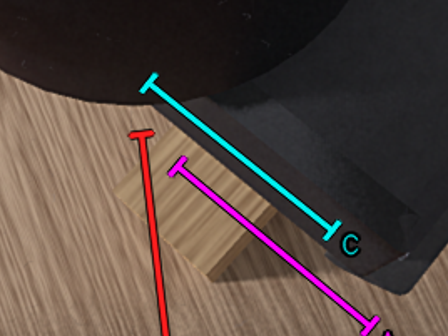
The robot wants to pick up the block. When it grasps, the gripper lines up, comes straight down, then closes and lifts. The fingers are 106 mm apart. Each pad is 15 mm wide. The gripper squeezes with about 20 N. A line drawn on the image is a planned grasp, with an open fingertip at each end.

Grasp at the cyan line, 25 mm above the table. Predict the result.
It's held firmly, and lifts cleanly.
